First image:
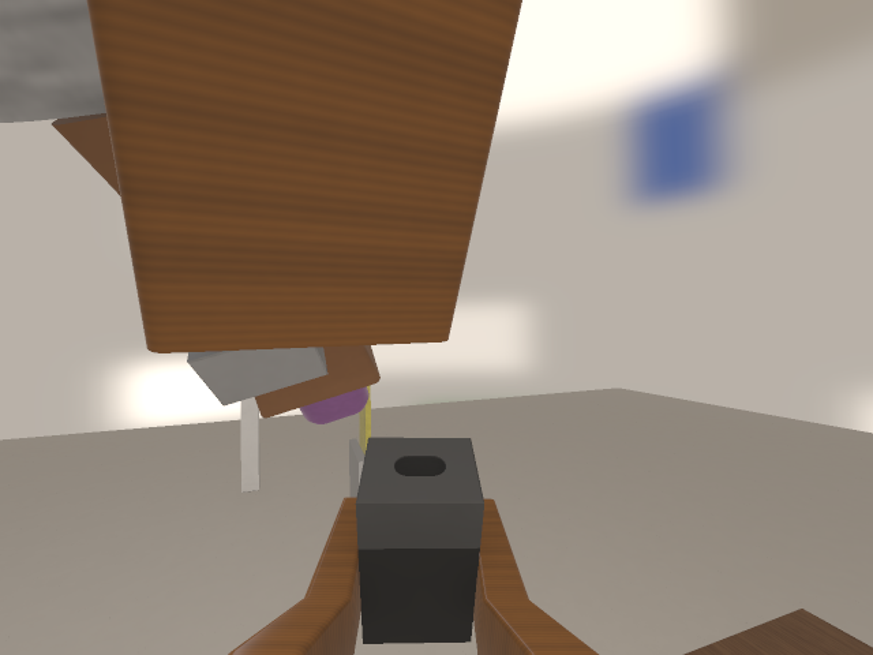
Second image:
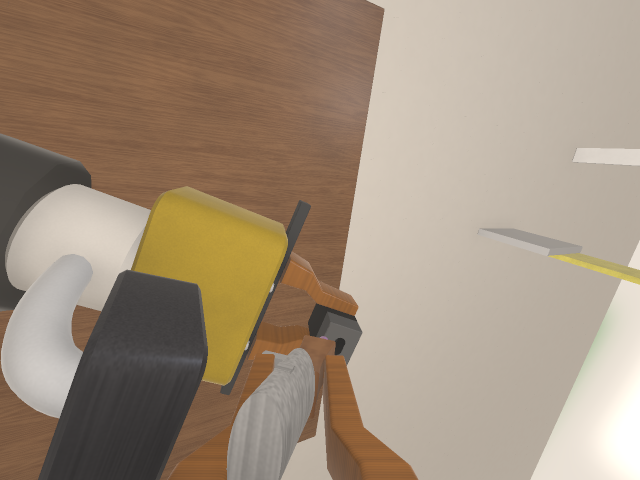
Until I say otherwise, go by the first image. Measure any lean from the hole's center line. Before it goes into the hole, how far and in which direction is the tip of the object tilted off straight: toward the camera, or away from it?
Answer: 23° away from the camera
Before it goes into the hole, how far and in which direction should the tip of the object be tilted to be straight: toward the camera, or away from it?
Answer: 23° toward the camera
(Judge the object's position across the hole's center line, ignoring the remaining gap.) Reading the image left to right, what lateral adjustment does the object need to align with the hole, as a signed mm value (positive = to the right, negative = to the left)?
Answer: +13.2 mm
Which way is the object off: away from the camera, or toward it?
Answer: toward
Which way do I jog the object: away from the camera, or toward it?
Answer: away
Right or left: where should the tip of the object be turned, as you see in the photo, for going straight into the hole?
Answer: left
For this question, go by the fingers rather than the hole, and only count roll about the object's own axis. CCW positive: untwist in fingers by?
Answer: +5°
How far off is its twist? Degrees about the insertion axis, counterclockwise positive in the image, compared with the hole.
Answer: +16
